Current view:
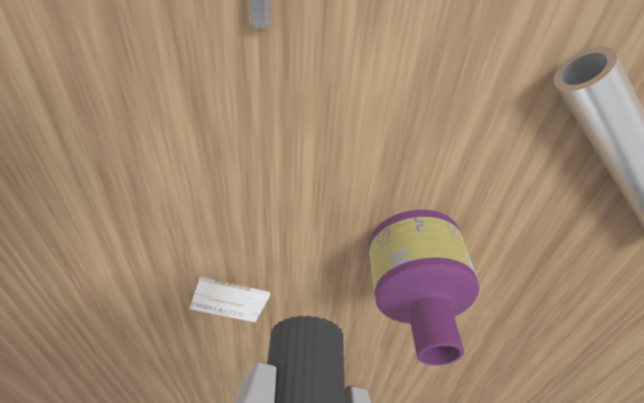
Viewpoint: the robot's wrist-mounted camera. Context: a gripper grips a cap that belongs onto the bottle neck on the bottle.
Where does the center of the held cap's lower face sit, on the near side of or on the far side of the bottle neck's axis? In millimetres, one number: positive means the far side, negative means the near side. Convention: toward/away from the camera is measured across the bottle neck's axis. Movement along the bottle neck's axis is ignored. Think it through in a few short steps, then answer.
Leading end at (307, 335), bottle neck at (440, 355)
Gap along the axis ≈ 2.4 mm
Pushed straight on, it lands at (307, 327)
Its miss has a component of 37.9 px to the near side
Scale that way ≈ 1.65 px/mm
Offset = 37.9 / 1.65 = 23.0 mm
Answer: -23.0
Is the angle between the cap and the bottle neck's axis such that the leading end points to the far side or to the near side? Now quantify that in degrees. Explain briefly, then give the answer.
If it were straight, the cap would be seen about 61° from end-on
It's seen about 60° from end-on
Its back end leans 61 - 60 = 1° to the near side, so its leading end points to the far side
Answer: 1° to the far side
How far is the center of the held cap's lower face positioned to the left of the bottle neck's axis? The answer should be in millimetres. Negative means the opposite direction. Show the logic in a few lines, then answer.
Leading end at (307, 335), bottle neck at (440, 355)
Gap along the axis ≈ 2.4 mm
Pushed straight on, it lands at (307, 327)
Its miss has a component of 128.9 px left
Scale that way ≈ 3.37 px/mm
Offset = 128.9 / 3.37 = 38.2 mm
Answer: 38.2
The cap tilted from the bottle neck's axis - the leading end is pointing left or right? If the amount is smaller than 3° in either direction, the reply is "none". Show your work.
Leading end at (307, 335)
10 mm back along its center line: (305, 371)
If it were straight, that would be at (306, 371)
The difference has a component of 0.9 px left
At about 3.79 px/mm, that's 0.9 / 3.79 = 0.2 mm
Its back end leans asin(0.2 / 10) = 1° that way, so its leading end points right
Answer: none
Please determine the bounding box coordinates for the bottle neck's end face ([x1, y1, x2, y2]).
[416, 343, 464, 366]
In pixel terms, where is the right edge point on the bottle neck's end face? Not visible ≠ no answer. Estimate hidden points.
(464, 353)
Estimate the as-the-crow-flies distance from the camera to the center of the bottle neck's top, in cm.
13.8 cm
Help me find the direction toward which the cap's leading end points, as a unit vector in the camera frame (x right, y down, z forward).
[0.02, -0.67, 0.75]
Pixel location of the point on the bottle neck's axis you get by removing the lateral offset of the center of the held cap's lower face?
(442, 362)
